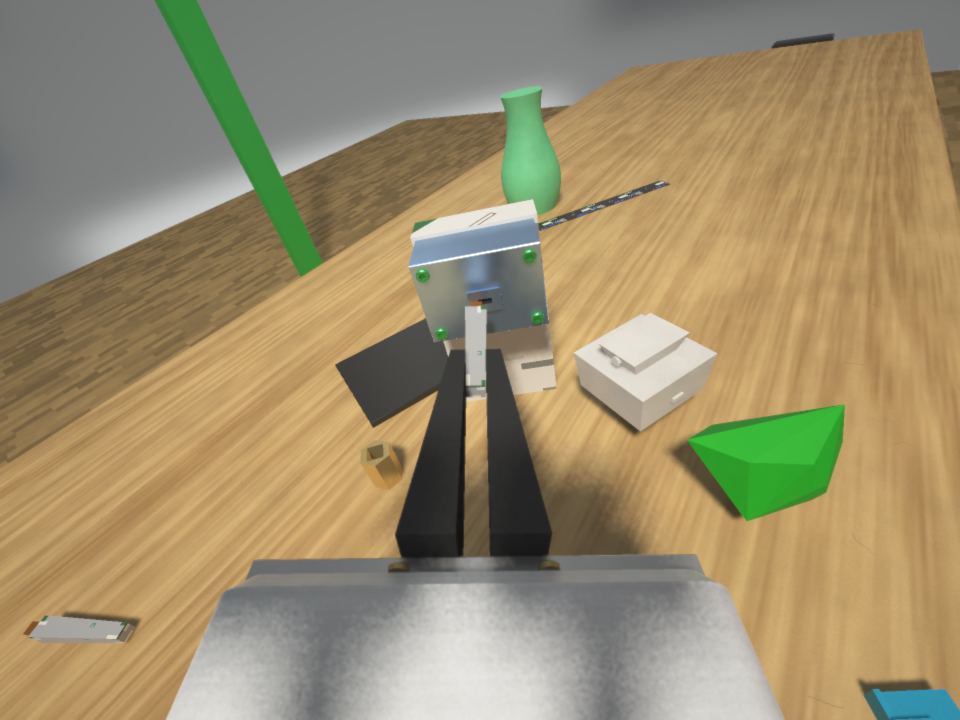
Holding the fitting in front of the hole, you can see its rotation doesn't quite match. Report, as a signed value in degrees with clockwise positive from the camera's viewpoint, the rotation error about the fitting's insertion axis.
+10 degrees
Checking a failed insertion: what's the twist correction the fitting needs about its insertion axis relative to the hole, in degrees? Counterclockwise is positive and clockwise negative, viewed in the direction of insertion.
10°
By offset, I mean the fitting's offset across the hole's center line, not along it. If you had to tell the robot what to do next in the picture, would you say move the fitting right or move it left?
I'd say move it right.
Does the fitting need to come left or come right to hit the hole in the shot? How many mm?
Right, 4.5 mm
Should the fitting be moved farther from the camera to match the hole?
No
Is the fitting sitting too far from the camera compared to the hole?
Yes
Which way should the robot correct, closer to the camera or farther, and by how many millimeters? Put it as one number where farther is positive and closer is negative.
-0.9 mm
